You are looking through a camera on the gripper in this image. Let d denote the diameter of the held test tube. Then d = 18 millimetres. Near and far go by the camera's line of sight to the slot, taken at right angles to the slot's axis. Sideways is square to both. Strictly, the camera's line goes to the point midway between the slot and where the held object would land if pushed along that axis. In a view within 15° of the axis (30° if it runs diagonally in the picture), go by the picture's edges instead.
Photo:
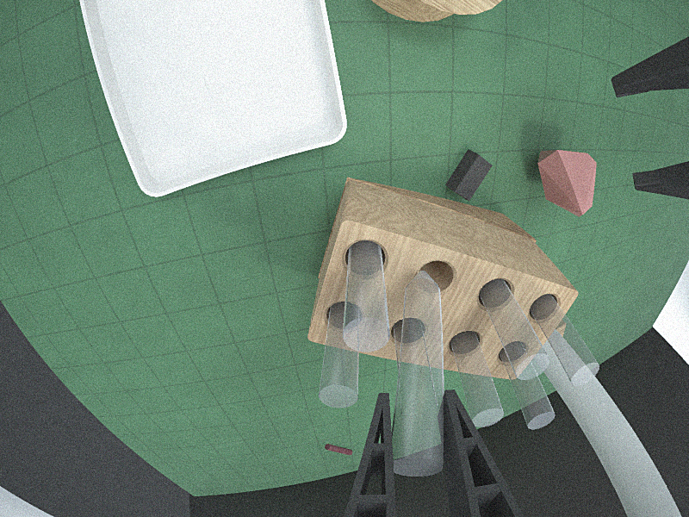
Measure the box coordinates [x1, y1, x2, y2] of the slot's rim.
[416, 262, 454, 294]
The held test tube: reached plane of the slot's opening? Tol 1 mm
yes
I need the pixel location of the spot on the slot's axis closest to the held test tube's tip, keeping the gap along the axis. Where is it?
[435, 279]
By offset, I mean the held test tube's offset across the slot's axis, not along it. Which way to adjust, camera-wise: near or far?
Far.
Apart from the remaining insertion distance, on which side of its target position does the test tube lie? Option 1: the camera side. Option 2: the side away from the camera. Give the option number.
1
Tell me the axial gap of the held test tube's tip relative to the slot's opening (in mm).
0.5 mm
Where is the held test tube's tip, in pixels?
[422, 273]
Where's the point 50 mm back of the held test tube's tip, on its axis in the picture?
[421, 343]
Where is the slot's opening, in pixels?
[435, 279]
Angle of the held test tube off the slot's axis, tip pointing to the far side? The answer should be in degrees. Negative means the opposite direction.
-2
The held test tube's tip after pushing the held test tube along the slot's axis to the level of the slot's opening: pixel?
[422, 273]
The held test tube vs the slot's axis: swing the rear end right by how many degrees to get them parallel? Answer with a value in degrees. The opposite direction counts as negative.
+9
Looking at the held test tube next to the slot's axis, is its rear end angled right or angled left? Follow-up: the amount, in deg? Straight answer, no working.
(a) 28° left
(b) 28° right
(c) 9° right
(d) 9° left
d
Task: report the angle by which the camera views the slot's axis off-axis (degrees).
35°
